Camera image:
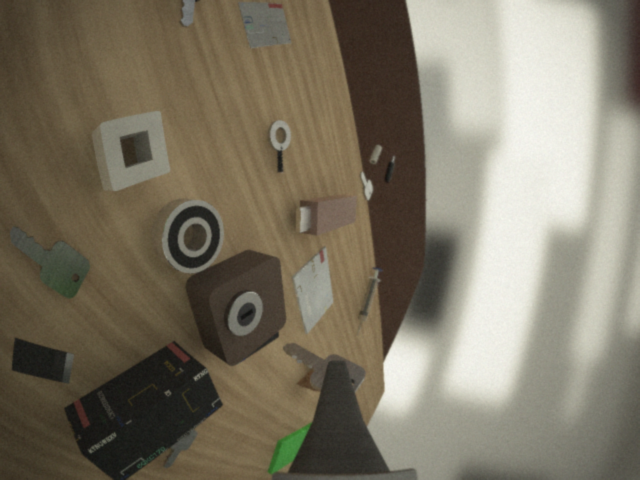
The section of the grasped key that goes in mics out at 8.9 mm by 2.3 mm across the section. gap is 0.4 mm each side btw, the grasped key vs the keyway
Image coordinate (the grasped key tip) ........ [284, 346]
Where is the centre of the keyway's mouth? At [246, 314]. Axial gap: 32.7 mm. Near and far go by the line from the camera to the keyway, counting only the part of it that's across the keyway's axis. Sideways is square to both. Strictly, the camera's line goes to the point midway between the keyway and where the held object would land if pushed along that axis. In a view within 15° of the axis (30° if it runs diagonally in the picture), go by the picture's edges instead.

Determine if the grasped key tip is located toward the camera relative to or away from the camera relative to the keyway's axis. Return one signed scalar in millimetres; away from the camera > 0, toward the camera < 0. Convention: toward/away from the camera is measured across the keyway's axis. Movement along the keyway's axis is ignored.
-1
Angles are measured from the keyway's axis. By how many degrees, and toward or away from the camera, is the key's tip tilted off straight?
5 degrees, toward the camera.
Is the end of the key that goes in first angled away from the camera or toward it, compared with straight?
toward
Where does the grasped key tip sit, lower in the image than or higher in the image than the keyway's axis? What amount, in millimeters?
7 mm lower
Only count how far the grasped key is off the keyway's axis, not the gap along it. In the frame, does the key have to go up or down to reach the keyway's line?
It has to go up in the frame.
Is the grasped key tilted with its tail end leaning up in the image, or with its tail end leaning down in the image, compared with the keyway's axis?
Down
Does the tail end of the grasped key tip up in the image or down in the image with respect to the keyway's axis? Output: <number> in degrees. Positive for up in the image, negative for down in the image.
-6
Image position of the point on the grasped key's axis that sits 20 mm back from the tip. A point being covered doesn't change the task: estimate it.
[317, 366]
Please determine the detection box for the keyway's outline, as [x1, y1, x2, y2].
[240, 308, 253, 320]
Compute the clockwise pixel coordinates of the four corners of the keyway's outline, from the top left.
[240, 316], [252, 308], [253, 312], [241, 320]
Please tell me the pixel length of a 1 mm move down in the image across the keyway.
1.7
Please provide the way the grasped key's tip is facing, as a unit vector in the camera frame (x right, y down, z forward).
[-0.83, -0.30, 0.48]
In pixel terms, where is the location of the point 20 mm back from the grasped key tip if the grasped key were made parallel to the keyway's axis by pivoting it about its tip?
[318, 362]
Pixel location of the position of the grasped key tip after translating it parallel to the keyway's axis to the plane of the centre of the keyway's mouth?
[240, 324]
